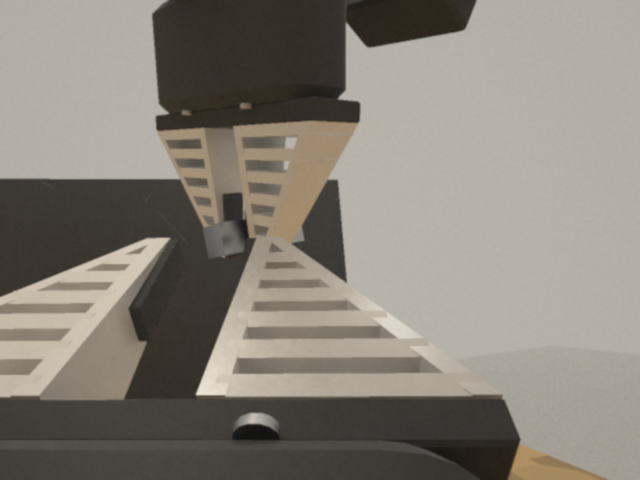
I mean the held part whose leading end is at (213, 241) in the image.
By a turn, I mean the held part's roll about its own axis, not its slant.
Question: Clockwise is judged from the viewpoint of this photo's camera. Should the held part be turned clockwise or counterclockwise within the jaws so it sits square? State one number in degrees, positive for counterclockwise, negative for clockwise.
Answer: -17
